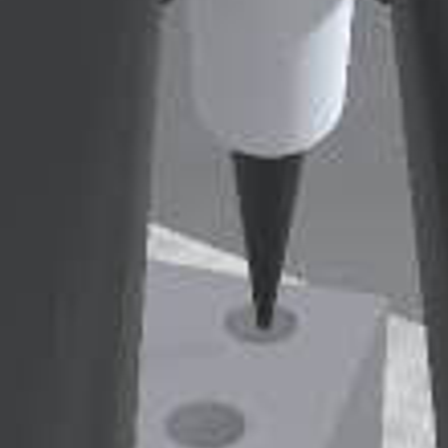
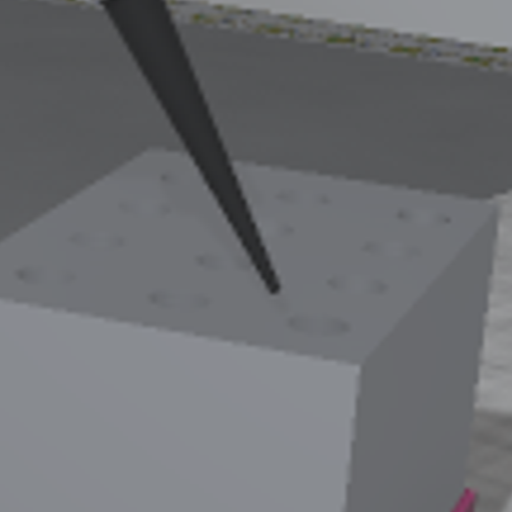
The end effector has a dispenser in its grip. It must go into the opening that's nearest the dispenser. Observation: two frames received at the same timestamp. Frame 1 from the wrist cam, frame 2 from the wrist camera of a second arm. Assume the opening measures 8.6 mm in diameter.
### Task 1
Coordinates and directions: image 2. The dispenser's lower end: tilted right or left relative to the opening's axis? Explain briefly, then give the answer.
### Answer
Lower end at (276, 291)
30 mm back along its center line: (180, 95)
If it were straight, that would be at (296, 74)
The difference has a component of 113.9 px left
At about 7.61 px/mm, that's 113.9 / 7.61 = 15.0 mm
Its tail end leans asin(15.0 / 30) = 30° that way, so its lower end points right
=> Right
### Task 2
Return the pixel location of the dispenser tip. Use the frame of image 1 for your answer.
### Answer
(264, 322)
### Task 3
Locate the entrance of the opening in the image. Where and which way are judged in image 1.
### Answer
(260, 323)
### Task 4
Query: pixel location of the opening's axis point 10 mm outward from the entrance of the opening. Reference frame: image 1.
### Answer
(260, 252)
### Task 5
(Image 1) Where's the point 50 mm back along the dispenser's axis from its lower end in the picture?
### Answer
(269, 77)
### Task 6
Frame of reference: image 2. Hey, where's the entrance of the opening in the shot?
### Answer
(318, 324)
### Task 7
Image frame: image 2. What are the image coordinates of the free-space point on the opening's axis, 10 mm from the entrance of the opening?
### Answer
(325, 254)
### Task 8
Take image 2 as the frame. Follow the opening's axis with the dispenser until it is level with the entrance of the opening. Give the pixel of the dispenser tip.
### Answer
(273, 321)
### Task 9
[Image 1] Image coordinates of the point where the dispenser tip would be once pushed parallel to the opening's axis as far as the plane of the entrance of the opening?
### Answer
(264, 354)
